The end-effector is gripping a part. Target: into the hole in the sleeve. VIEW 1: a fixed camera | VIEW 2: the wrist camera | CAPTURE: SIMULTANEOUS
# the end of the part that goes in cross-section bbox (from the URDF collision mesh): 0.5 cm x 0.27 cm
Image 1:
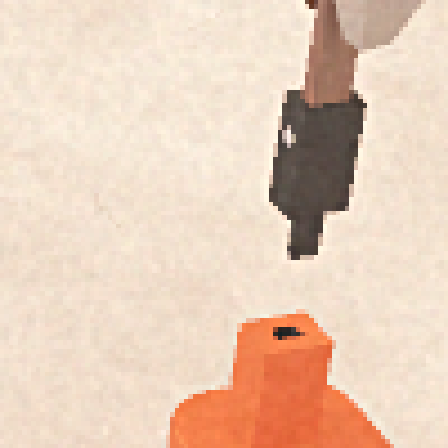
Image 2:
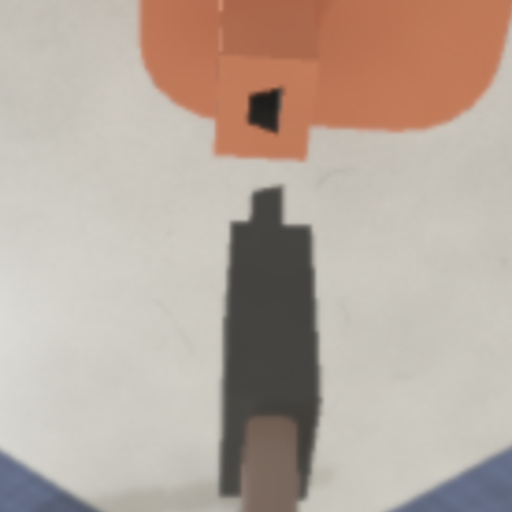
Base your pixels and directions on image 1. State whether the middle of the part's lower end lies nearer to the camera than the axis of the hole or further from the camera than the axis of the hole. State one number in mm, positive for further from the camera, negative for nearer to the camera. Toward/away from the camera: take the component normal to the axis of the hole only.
0
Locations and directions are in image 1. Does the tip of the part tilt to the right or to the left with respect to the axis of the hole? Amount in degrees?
0 degrees
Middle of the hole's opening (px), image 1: (286, 332)
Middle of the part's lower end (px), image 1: (299, 253)
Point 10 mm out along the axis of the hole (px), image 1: (295, 279)
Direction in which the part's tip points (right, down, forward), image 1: [-0.09, 0.80, 0.60]
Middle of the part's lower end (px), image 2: (265, 204)
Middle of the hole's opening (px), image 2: (264, 109)
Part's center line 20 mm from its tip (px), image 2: (267, 367)
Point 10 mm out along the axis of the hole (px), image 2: (265, 171)
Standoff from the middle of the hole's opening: 15 mm
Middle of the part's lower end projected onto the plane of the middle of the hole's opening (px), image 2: (264, 111)
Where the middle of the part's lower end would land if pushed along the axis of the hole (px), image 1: (286, 332)
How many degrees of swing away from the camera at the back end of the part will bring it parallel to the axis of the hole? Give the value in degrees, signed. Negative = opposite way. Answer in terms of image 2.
0
